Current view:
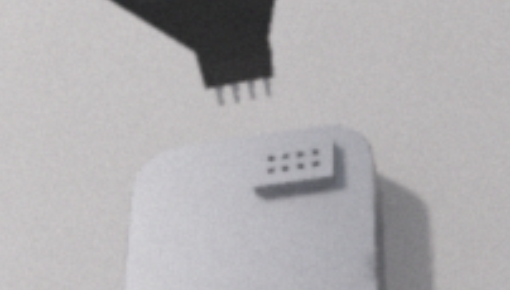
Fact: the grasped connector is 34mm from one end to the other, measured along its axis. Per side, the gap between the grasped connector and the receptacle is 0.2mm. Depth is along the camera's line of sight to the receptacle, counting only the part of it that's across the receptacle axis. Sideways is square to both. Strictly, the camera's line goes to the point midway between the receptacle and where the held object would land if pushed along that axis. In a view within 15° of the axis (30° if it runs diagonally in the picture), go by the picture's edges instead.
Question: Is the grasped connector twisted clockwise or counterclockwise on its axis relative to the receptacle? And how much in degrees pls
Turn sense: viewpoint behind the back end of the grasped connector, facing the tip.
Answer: 3° counterclockwise

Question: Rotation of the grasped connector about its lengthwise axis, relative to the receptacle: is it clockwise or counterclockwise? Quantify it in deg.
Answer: 3° counterclockwise

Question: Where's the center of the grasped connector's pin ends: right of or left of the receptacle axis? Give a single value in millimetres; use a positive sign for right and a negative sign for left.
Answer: -6.0

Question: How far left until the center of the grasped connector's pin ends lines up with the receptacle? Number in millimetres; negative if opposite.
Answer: -6.0

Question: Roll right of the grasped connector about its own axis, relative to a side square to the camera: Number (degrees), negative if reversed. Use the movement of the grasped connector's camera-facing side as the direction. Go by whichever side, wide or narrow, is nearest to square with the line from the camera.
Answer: -9

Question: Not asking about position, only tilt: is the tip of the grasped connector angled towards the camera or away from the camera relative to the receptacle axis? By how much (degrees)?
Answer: 3° towards

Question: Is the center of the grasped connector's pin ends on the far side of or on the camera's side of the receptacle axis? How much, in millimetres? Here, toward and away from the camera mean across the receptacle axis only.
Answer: 3.0 mm to the camera's side

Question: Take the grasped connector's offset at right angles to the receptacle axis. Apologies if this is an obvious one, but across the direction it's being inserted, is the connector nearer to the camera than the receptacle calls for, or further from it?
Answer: nearer
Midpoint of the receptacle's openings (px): x=293, y=161
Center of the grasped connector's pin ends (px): x=245, y=94
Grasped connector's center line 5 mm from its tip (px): x=241, y=78
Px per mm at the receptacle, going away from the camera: 3.3
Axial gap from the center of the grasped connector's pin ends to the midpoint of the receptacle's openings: 30.5 mm
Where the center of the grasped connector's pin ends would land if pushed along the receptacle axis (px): x=270, y=178
